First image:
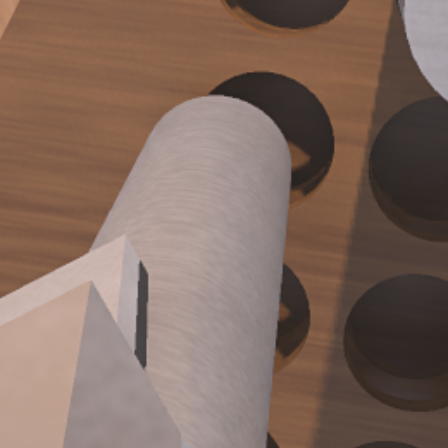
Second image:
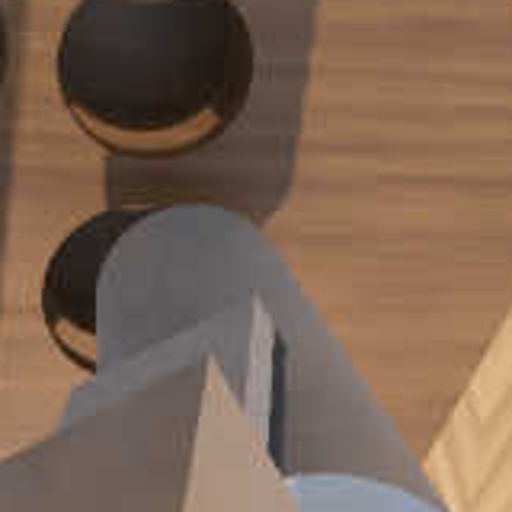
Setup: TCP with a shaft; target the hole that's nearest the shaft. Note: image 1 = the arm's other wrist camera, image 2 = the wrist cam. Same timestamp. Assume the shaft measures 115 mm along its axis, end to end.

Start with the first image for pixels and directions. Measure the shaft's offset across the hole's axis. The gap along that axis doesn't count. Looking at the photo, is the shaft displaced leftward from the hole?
Yes

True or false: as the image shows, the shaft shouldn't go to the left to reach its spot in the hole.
True

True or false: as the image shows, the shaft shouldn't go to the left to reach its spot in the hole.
True

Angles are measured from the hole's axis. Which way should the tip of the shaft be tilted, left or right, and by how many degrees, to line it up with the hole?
Right, 3 degrees

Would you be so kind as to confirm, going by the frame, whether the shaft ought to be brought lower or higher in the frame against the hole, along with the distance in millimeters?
Higher, 2.9 mm

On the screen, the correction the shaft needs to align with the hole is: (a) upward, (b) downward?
(a) upward

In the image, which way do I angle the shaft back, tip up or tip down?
Tip down
